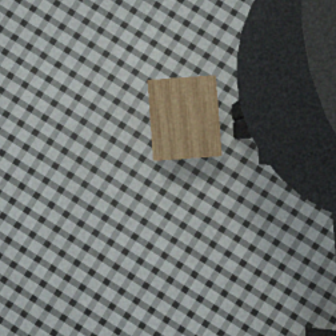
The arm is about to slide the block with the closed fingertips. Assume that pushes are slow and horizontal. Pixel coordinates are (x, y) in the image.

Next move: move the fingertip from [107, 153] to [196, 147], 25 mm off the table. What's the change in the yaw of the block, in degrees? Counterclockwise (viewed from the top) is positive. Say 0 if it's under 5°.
46
